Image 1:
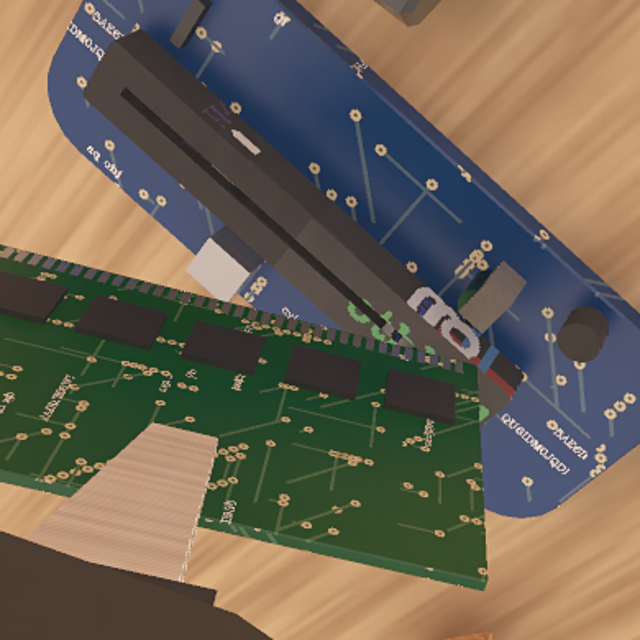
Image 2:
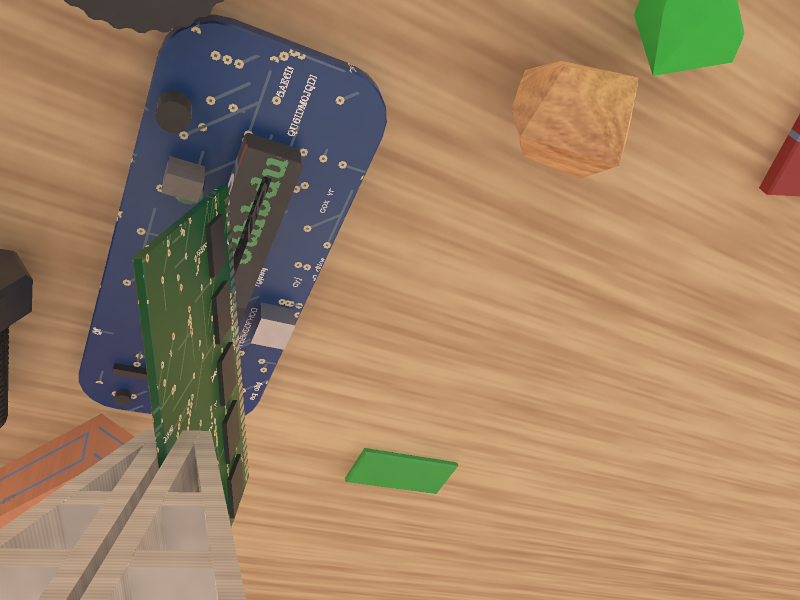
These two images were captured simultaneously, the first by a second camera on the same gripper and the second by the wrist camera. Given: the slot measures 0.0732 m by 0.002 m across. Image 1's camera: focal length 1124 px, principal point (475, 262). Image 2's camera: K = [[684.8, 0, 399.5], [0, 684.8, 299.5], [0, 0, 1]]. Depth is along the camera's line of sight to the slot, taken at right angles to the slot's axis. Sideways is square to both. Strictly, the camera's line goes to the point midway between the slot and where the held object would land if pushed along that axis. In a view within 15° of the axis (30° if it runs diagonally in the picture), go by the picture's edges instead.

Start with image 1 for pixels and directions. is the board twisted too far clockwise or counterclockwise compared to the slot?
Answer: counterclockwise

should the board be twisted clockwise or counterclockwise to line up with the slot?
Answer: clockwise

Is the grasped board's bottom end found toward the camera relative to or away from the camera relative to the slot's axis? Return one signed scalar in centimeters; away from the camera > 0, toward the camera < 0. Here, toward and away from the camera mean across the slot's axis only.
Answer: 0.31

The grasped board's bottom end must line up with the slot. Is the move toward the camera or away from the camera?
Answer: toward

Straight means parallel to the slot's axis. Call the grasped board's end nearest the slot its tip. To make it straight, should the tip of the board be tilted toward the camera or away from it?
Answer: The tip should be tilted 18.9° toward the camera.

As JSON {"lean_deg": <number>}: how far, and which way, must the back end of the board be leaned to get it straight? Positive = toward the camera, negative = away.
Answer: {"lean_deg": -18.9}

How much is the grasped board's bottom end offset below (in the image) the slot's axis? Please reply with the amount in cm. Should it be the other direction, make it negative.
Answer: 0.20

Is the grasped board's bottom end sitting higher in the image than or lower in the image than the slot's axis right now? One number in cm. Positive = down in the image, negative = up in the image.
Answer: 0.20
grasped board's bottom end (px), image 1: (243, 310)
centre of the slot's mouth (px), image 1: (295, 245)
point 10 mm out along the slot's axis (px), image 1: (263, 273)
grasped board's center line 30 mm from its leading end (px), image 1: (203, 411)
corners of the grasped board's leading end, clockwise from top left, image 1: (9, 246), (467, 362), (464, 371), (7, 255)
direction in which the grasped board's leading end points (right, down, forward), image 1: [-0.02, -0.39, 0.92]
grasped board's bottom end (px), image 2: (236, 342)
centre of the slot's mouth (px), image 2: (220, 301)
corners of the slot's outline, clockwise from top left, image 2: (261, 180), (270, 183), (188, 397), (180, 396)
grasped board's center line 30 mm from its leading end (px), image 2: (201, 407)
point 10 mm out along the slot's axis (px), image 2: (220, 328)
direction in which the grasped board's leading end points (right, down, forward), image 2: [0.00, -0.36, 0.93]
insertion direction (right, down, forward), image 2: [-0.18, -0.64, 0.75]
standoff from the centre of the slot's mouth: 1.55 cm
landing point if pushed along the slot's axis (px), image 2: (236, 299)
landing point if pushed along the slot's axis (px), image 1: (292, 265)

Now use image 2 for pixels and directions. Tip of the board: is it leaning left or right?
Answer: Right.

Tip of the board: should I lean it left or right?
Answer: Left.
